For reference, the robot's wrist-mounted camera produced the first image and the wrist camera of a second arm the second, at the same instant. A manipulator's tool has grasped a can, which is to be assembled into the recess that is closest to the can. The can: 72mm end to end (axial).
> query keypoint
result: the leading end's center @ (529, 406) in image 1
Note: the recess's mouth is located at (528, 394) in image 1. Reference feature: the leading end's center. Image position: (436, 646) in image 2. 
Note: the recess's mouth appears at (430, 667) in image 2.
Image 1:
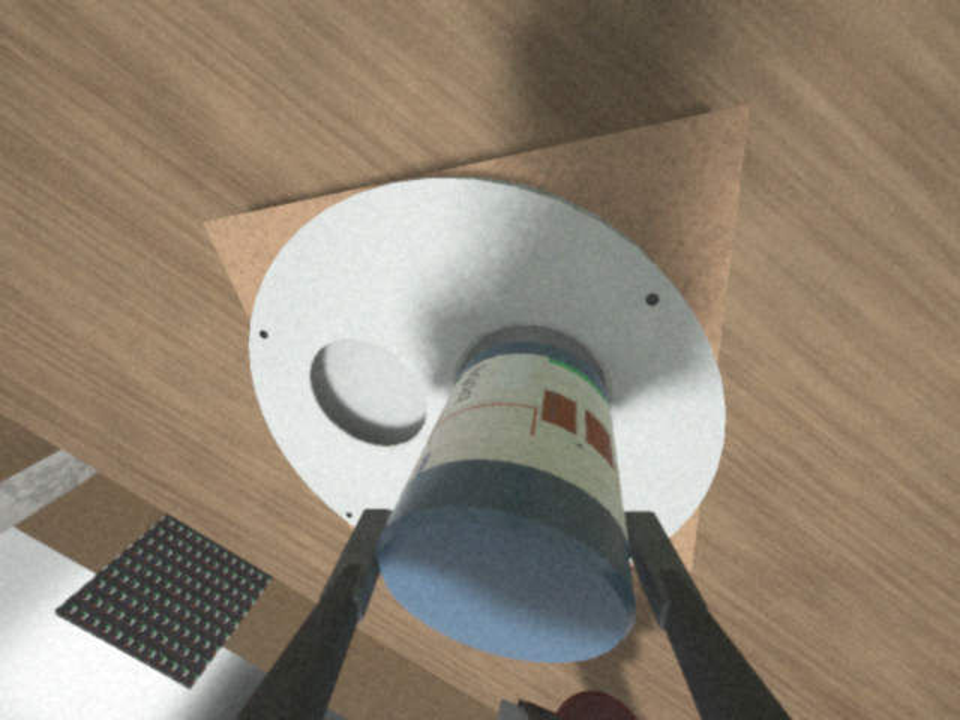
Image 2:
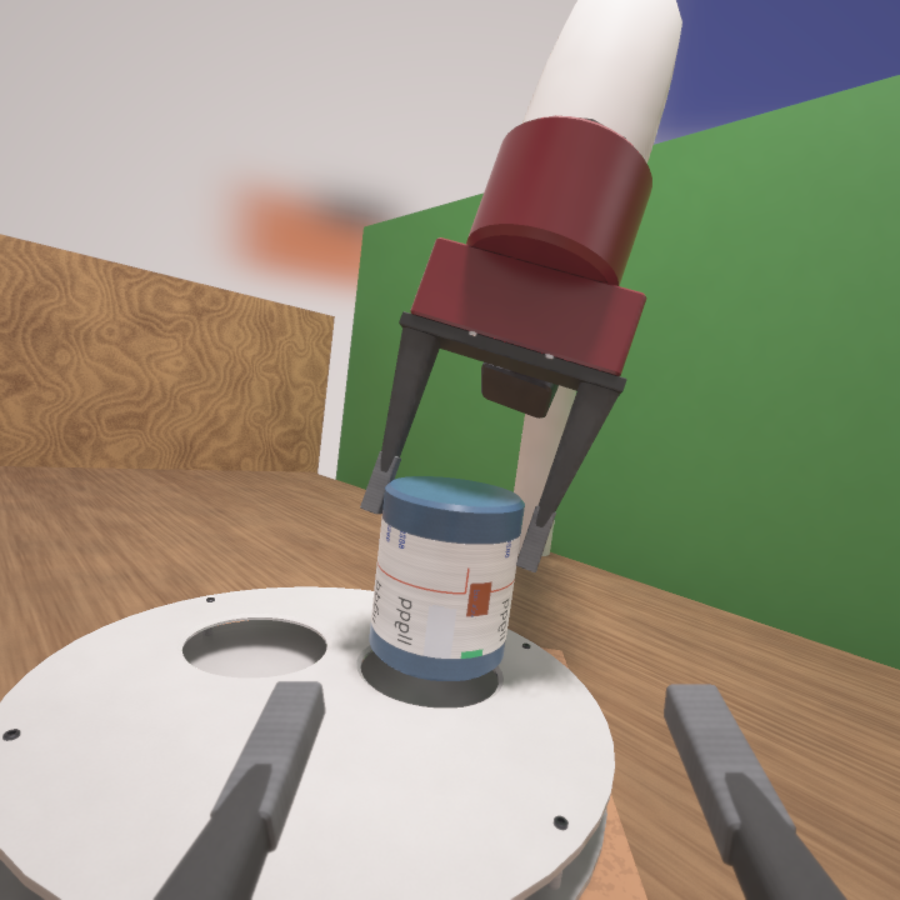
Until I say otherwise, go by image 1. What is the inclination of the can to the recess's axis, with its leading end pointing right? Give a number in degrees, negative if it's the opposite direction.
-1
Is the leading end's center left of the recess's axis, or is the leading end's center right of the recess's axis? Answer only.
right
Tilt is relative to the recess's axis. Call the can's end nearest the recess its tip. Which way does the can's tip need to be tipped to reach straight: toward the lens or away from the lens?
Away from the lens, by 3°.
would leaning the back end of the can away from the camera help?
no
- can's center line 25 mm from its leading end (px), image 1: (521, 452)
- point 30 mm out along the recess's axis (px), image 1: (519, 441)
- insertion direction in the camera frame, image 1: [0.23, -0.46, 0.86]
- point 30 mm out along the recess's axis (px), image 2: (438, 602)
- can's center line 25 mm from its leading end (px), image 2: (442, 593)
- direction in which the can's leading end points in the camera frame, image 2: [-0.12, 0.98, 0.14]
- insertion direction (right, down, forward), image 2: [-0.13, 0.99, 0.08]
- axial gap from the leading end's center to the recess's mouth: 9.7 mm
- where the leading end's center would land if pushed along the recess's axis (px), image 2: (433, 667)
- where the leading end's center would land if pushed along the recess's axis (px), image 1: (532, 393)
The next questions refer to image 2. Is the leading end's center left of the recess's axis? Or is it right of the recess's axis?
right
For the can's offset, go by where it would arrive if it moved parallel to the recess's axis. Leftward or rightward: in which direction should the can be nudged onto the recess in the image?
Leftward
